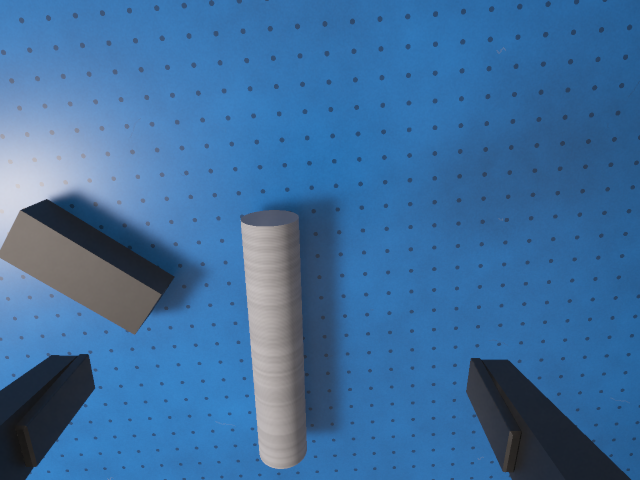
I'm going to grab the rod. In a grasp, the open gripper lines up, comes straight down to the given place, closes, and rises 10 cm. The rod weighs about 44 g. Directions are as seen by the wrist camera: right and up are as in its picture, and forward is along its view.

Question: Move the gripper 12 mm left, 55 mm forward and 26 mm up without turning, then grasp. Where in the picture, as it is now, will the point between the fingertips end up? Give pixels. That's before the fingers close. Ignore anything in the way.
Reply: [261, 258]

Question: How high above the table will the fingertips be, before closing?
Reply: 31 mm

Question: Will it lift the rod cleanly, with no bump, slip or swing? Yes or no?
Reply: No

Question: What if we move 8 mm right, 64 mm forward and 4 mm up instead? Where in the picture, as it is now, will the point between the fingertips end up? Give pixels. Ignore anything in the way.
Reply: [316, 311]

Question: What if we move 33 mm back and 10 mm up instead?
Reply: [262, 372]
